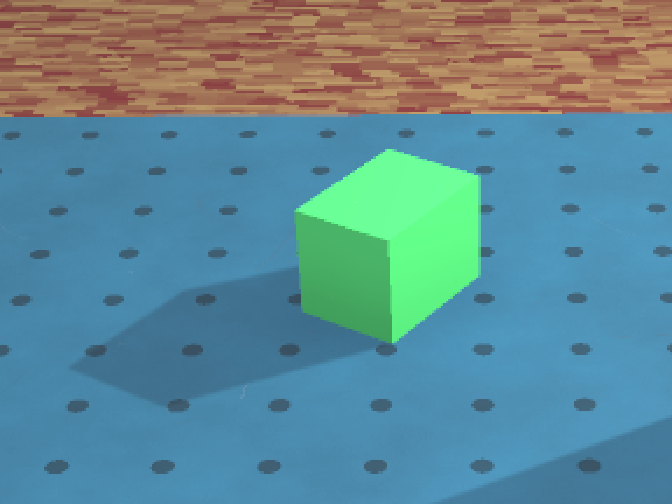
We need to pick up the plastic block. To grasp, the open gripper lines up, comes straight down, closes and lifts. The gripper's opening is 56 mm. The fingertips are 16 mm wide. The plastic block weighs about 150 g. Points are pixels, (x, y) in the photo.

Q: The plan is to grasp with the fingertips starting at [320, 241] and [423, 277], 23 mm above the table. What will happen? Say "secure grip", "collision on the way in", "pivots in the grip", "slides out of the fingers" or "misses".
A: secure grip
